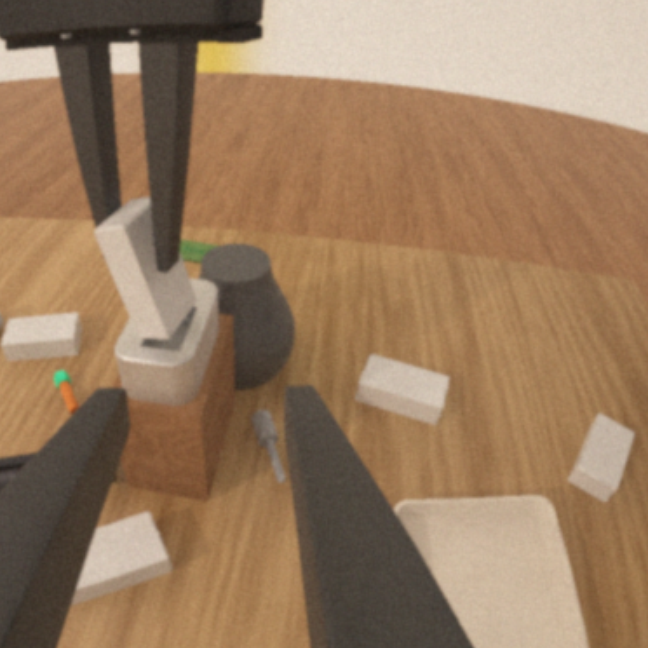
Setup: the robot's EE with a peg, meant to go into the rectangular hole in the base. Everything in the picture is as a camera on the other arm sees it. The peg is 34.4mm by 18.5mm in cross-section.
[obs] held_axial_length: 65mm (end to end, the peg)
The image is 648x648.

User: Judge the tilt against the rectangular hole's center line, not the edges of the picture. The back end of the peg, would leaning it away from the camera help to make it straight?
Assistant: No
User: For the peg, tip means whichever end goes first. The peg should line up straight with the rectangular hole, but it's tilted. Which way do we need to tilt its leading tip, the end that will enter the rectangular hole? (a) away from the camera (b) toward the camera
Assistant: a
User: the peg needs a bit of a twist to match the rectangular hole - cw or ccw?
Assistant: ccw
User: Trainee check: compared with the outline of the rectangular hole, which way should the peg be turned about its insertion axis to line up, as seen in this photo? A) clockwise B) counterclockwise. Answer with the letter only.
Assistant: B
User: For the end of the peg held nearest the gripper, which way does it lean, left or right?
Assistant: left
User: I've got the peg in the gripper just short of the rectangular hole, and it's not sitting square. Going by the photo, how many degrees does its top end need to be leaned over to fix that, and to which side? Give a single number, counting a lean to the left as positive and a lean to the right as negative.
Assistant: -13°
